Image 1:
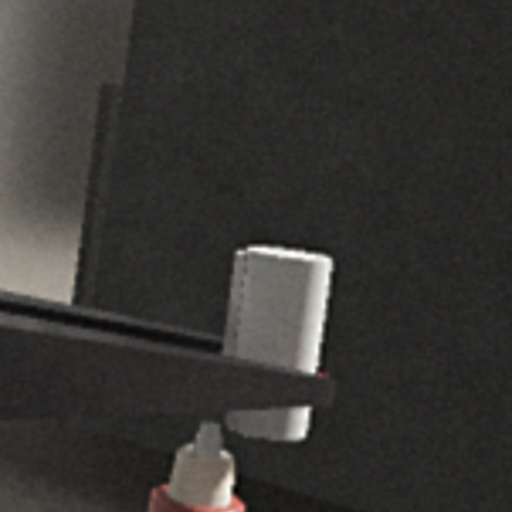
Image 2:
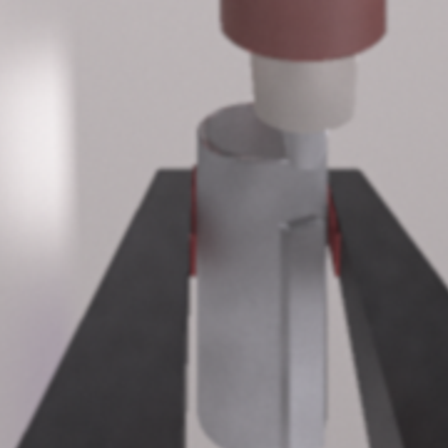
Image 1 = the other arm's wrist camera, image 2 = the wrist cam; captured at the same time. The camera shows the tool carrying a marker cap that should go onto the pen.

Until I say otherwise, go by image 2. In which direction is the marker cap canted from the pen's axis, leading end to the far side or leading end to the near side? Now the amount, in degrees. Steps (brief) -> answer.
Leading end at (261, 129)
30 mm back along its center line: (261, 340)
If it were straight, that would be at (265, 336)
The difference has a component of 4.6 px to the near side
At about 4.92 px/mm, that's 4.6 / 4.92 = 0.9 mm
Its back end leans asin(0.9 / 30) = 2° that way, so its leading end points to the far side
Answer: far side, 2°

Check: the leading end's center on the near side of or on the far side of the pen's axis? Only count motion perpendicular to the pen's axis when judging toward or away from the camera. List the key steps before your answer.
Image 2: leading end at (261, 129), pen at (305, 160)
Image 1: leading end at (264, 429), pen at (211, 424)
Let g be the gap along the axis, d the offset away from image 2's camera, and s the offset to the right in image 2
s ≈ -5.9 mm
In image 2 it looks -3.8 mm out along the axis: 0.88 g - 0.47 d - 0.01 s = -3.8
In image 1 it looks 12.0 mm across the axis (right is positive): 0.95 d - 0.3 s = 12.0
Solving: g = 1.4 mm, d = 10.8 mm
Answer: far side

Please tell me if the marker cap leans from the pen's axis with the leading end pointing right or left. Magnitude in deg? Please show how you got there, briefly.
Leading end at (261, 129)
30 mm back along its center line: (261, 340)
If it were straight, that would be at (265, 336)
The difference has a component of 4.2 px left
At about 7.02 px/mm, that's 4.2 / 7.02 = 0.6 mm
Its back end leans asin(0.6 / 30) = 1° that way, so its leading end points right
Answer: right, 1°

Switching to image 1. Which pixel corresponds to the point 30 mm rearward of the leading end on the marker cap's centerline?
(283, 297)

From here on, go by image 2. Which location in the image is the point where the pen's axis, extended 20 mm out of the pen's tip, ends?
(308, 310)

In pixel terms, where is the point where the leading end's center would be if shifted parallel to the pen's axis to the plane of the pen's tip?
(261, 120)

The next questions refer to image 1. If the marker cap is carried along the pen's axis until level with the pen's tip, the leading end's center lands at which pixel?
(263, 435)
